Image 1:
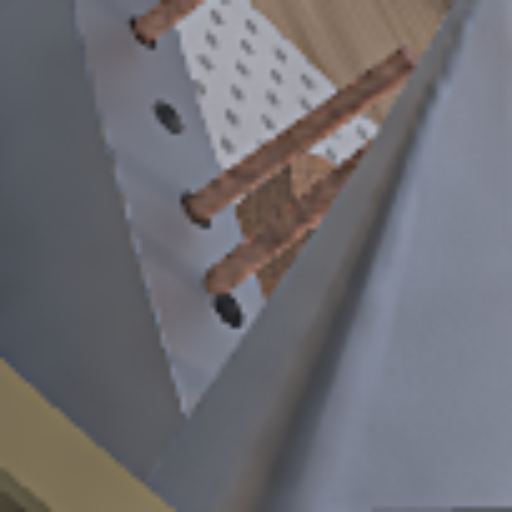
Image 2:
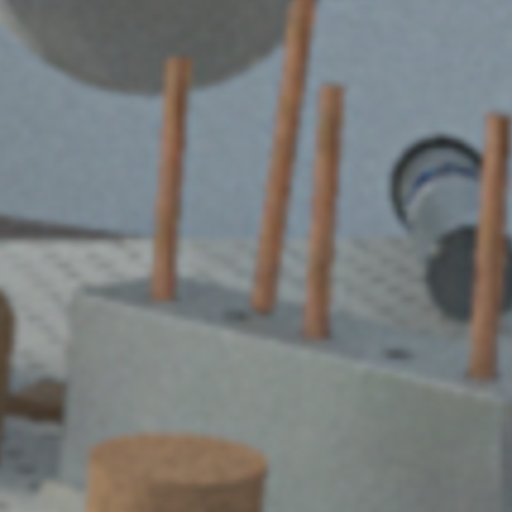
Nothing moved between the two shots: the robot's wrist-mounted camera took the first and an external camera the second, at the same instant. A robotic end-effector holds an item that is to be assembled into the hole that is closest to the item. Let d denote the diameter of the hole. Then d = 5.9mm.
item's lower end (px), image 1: (208, 288)
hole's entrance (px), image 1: (228, 308)
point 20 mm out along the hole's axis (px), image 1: (338, 237)
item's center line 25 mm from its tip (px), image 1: (342, 182)
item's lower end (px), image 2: (261, 314)
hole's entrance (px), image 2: (237, 315)
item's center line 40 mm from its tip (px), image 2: (294, 73)
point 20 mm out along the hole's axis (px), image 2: (246, 192)
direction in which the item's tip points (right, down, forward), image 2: [-0.14, 0.99, 0.04]
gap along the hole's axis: 0 mm
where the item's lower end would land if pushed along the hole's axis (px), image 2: (261, 315)
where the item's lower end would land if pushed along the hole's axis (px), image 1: (207, 289)
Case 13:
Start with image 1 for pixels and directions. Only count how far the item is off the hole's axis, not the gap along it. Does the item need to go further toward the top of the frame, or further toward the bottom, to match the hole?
Further toward the bottom
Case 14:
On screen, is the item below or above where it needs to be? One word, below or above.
above
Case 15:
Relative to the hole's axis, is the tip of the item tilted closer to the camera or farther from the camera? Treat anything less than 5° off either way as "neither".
neither
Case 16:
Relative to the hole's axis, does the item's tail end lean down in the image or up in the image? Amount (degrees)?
up, 4°
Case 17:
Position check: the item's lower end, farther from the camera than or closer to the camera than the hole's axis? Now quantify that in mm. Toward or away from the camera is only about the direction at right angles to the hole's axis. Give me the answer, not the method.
closer, 2 mm
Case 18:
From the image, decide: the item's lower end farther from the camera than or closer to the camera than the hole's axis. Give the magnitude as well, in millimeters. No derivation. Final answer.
closer, 2 mm
